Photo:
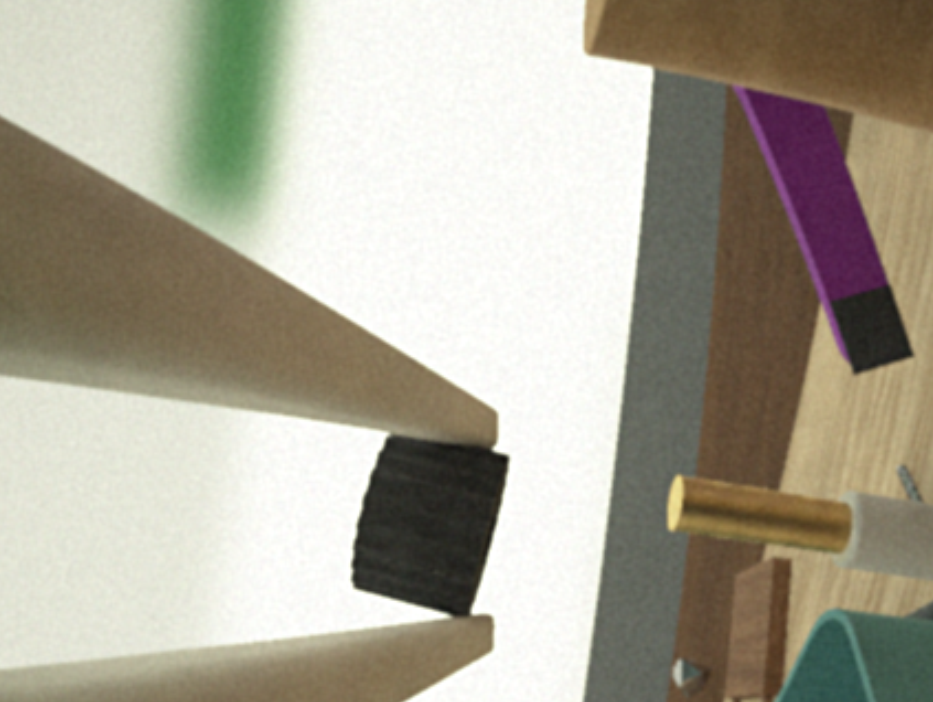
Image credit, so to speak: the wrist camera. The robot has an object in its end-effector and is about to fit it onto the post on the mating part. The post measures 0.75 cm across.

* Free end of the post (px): [675, 503]
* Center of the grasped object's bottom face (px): [489, 537]
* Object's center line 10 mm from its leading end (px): [420, 519]
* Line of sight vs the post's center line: 77°
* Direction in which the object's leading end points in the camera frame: [0.96, 0.25, -0.09]
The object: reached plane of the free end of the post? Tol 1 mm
No
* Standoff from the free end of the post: 24.3 mm
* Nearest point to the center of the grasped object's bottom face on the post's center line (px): [499, 477]
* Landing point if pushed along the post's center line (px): [660, 561]
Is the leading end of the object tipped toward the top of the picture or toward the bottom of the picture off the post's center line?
Down
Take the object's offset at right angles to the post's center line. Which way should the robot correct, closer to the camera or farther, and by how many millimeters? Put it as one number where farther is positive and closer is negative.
-4.1 mm
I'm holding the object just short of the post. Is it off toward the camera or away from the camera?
It's off away from the camera.
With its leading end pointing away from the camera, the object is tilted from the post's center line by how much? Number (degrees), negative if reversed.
-7
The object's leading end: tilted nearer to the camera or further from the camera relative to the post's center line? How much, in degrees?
7° nearer
